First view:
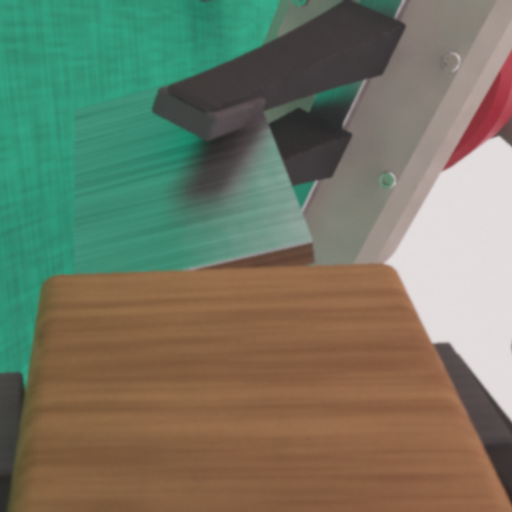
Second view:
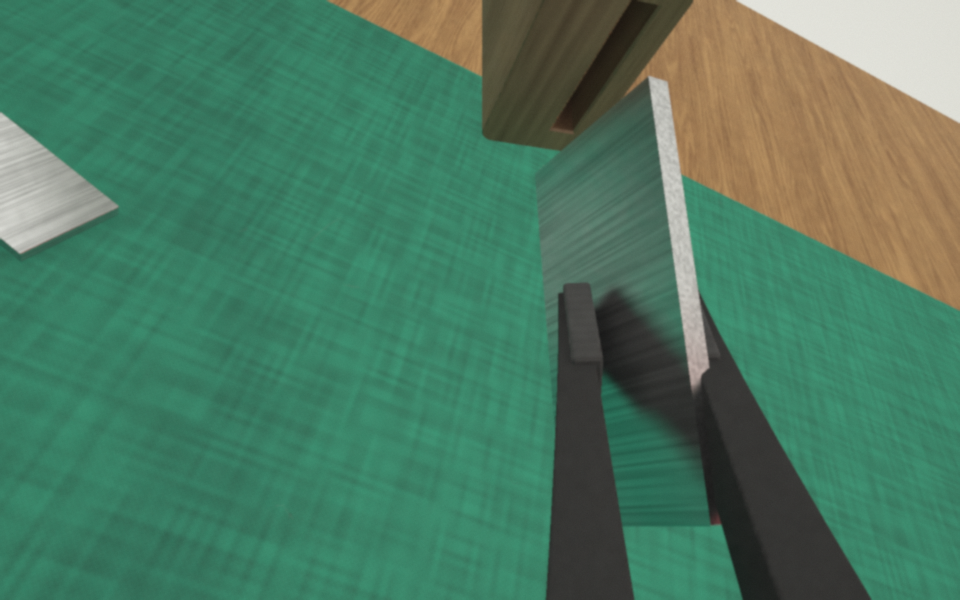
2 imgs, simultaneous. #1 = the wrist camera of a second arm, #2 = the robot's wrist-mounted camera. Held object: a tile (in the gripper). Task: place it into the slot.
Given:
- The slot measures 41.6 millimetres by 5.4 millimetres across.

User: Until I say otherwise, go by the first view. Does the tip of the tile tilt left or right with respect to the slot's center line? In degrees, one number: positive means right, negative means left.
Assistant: 1.7

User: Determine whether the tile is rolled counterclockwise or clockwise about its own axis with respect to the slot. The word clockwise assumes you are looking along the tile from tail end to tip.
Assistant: Clockwise

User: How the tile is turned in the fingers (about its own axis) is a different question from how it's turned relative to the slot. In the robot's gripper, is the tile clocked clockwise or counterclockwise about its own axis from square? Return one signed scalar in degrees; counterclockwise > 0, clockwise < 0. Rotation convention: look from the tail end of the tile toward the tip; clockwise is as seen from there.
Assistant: -30.7

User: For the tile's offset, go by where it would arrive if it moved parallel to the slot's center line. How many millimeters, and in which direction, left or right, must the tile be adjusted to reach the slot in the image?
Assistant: 4 mm, right

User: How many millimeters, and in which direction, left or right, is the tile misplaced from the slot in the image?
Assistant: 4 mm, left

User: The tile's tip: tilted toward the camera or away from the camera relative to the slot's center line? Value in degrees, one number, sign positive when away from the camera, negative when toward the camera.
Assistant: 3.8

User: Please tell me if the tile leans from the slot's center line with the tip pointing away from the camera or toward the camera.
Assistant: Away
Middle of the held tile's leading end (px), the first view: (192, 280)
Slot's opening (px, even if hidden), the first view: (223, 314)
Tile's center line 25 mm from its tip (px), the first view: (179, 208)
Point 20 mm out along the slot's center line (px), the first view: (214, 254)
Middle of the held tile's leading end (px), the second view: (593, 131)
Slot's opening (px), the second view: (598, 76)
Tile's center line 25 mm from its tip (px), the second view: (605, 241)
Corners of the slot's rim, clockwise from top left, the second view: (632, 1), (658, 7), (573, 132), (551, 129)
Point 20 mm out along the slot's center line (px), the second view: (604, 158)
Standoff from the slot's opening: 11 mm
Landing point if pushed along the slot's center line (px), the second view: (590, 88)
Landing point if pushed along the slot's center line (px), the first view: (196, 314)
